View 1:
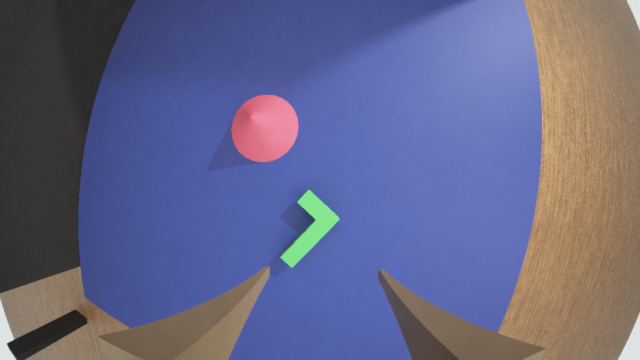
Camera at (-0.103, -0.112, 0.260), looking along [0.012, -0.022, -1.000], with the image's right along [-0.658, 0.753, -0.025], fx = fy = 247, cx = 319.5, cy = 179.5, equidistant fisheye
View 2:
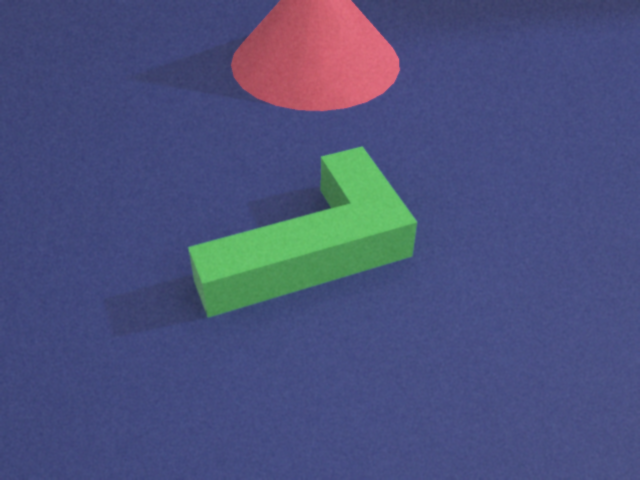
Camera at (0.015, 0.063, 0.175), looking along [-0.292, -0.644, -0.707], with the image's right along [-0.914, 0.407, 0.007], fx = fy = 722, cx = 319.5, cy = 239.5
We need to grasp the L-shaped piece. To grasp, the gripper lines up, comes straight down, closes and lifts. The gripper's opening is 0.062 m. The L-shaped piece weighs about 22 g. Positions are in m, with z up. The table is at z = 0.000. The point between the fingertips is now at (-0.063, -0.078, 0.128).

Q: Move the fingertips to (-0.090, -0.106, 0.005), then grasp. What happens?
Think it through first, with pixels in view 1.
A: Open fingertips: (292, 193) and (352, 195)
Their height above the table: 0.005 m
Way in: clear.
The fingers overlap it by 0.011 m from their tips.
They meet a corner or a slope.
That's too steep for friction to hold.
Answer: It slips out as the fingers close.
